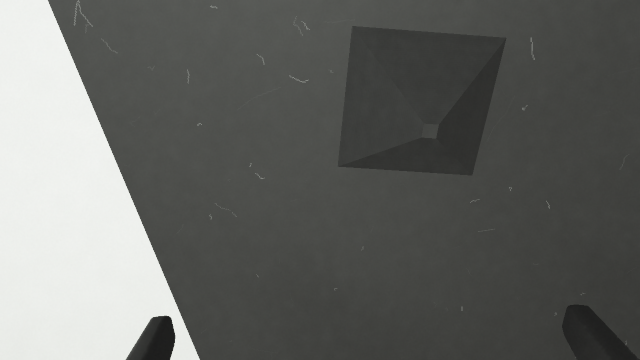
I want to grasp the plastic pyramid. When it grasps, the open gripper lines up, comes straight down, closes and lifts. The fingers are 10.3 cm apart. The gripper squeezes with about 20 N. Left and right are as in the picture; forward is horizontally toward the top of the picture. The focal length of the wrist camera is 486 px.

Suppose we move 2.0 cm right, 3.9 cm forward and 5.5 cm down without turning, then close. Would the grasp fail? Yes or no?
Yes

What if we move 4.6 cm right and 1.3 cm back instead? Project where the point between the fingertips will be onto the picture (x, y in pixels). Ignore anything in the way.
[534, 355]
